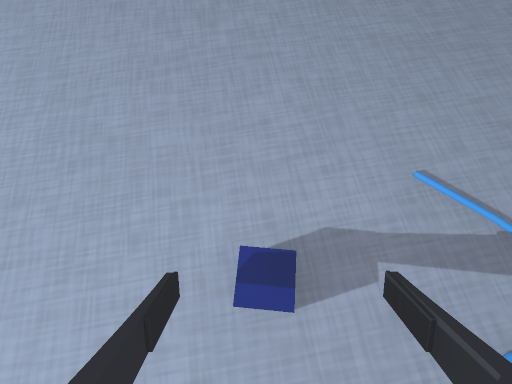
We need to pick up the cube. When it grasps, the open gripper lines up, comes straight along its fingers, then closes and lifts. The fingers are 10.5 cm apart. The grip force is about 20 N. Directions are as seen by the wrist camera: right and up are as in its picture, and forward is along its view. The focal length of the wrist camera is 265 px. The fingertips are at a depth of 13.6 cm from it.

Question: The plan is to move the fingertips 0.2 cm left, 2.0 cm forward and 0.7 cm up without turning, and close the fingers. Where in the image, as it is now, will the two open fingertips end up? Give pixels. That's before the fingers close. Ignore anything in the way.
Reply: [185, 261] and [363, 260]

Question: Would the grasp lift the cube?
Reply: No.
